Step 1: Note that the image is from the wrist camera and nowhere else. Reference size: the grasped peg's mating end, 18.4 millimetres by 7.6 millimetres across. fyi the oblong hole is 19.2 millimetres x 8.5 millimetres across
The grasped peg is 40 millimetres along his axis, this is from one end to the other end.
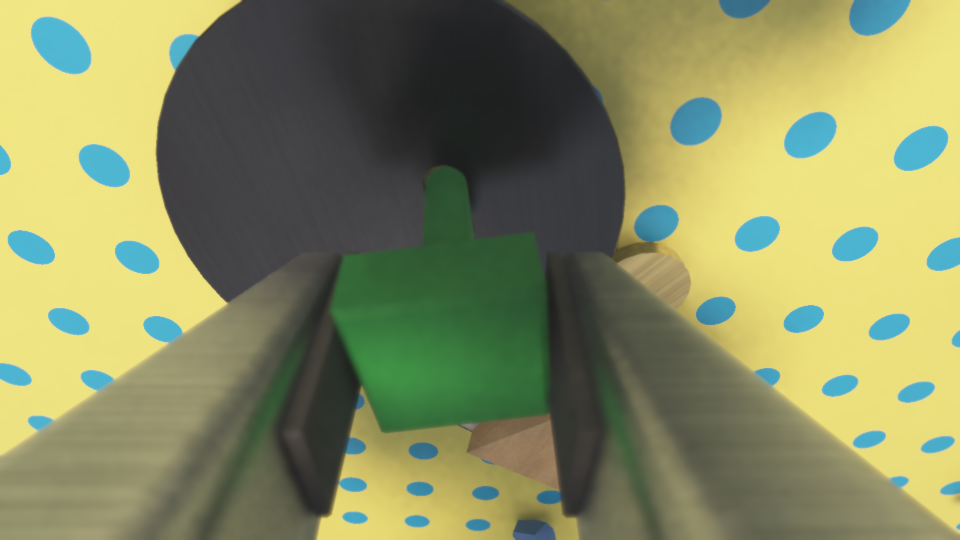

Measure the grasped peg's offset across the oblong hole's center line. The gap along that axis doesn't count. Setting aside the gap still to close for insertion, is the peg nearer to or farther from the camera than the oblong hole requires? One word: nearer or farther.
nearer
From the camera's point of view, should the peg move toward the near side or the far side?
Toward the far side.
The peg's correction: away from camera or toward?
Away from the camera.
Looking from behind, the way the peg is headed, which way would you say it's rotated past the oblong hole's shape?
Clockwise.
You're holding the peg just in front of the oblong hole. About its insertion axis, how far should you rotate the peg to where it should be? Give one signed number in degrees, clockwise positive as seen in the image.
-3°
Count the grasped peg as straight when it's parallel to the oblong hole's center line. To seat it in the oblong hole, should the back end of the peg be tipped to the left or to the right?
left
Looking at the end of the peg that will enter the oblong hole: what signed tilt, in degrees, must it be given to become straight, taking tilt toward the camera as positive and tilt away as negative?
-2°
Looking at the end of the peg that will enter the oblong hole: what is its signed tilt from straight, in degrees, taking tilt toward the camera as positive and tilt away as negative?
2°
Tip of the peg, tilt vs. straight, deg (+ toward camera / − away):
2°
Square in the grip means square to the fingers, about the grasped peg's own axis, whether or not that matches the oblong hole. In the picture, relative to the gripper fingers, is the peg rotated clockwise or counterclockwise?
It's rotated counterclockwise.
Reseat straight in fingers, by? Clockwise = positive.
+6°
